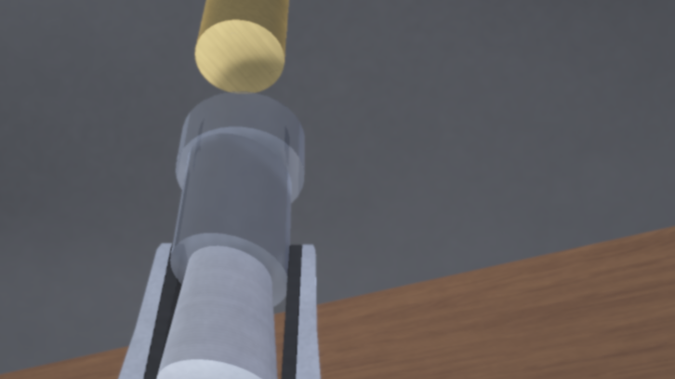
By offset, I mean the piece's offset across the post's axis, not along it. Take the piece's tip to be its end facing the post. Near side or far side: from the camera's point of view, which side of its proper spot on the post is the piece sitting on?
Far side
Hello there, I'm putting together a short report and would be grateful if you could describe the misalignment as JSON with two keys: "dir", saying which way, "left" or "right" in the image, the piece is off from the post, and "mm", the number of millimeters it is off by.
{"dir": "right", "mm": 3}
